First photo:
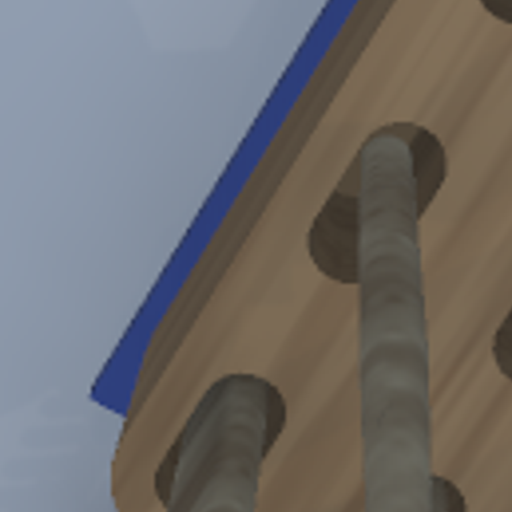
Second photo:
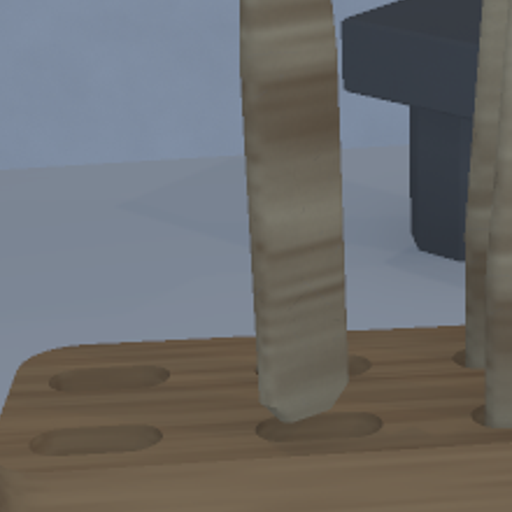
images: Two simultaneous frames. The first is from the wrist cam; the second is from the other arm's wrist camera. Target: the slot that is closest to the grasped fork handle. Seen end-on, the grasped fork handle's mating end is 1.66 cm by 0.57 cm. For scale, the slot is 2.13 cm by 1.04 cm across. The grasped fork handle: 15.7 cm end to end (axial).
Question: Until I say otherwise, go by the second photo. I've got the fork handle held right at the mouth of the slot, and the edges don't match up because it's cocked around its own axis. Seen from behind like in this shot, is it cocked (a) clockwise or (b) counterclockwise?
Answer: b
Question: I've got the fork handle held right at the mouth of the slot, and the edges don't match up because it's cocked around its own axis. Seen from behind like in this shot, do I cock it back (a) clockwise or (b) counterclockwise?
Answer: a
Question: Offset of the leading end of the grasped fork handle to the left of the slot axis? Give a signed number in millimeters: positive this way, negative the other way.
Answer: 2.2
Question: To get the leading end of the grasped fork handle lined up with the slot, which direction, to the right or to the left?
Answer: Right
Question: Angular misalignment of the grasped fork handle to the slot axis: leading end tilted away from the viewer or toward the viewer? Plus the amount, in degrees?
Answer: 0°
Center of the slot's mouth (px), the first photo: (376, 204)
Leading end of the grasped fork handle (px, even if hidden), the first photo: (387, 196)
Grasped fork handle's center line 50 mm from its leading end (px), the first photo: (393, 362)
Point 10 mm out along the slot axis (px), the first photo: (377, 231)
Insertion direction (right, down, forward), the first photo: [0.00, -0.30, 0.95]
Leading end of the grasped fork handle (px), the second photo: (305, 412)
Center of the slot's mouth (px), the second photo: (319, 426)
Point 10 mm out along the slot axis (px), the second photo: (317, 371)
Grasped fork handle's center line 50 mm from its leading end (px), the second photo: (291, 117)
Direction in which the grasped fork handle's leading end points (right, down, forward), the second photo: [-0.01, 0.93, 0.37]
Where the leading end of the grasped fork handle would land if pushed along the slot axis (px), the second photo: (306, 426)
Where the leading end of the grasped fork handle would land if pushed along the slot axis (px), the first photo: (387, 189)
